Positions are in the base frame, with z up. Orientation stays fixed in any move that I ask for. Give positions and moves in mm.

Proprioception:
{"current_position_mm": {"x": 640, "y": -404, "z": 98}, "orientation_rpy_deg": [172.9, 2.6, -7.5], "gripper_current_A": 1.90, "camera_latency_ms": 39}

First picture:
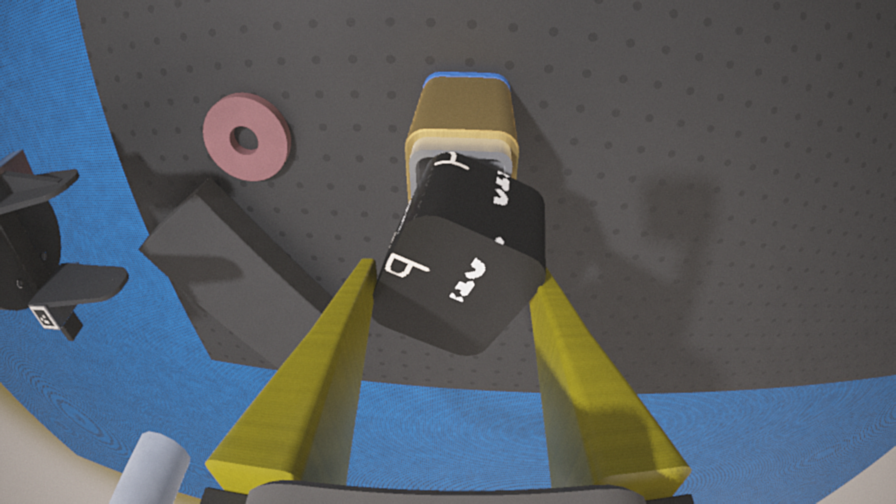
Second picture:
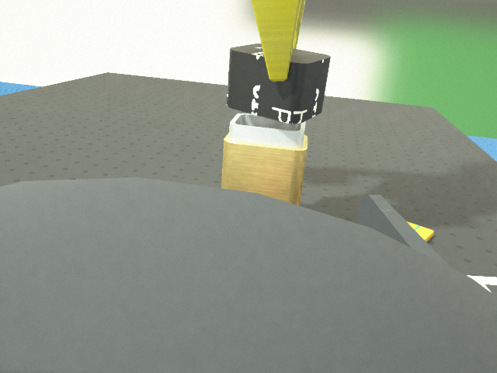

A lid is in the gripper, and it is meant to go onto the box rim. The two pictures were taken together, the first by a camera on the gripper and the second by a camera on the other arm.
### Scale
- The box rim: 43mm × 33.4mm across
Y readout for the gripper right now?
-404
